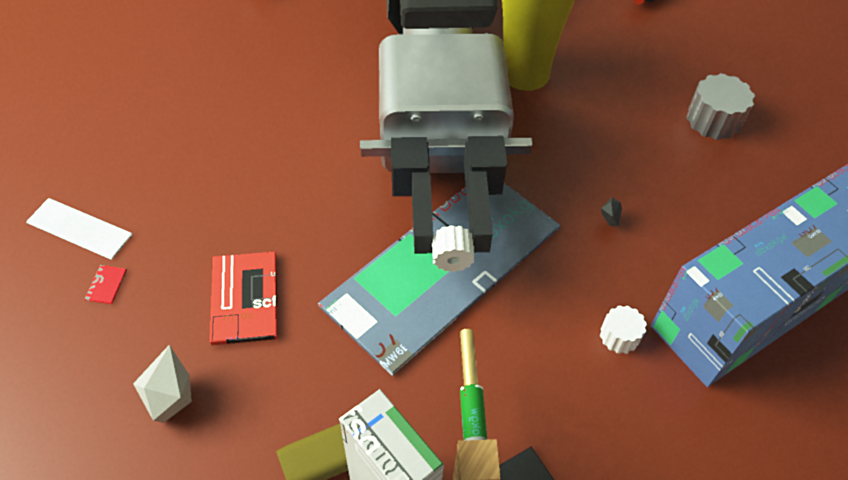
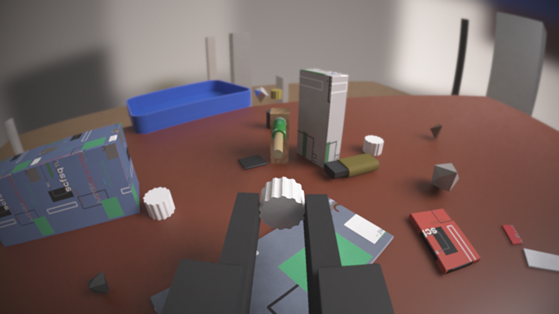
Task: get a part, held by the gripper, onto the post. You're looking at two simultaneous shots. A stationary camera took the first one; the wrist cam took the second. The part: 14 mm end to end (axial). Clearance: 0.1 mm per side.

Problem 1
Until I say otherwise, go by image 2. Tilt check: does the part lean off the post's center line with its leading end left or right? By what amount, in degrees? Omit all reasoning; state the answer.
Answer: 0°

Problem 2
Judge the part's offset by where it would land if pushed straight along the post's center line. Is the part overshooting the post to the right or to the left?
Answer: right

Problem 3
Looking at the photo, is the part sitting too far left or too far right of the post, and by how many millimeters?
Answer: Too far right, 4 mm

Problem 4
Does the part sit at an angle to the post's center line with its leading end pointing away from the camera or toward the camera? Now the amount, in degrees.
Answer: 0°

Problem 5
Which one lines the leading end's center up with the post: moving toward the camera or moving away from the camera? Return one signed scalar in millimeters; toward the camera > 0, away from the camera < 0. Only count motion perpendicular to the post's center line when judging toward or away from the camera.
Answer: 0
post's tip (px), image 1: (467, 332)
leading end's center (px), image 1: (453, 260)
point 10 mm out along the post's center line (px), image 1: (465, 314)
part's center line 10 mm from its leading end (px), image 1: (452, 244)
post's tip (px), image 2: (277, 154)
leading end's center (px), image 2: (282, 194)
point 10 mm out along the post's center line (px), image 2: (276, 161)
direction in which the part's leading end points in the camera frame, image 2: [0.02, -0.48, 0.88]
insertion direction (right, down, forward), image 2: [0.03, -0.48, 0.87]
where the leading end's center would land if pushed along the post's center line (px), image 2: (283, 154)
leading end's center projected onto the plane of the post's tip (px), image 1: (459, 333)

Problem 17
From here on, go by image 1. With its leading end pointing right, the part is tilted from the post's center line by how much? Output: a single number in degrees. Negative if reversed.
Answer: 0
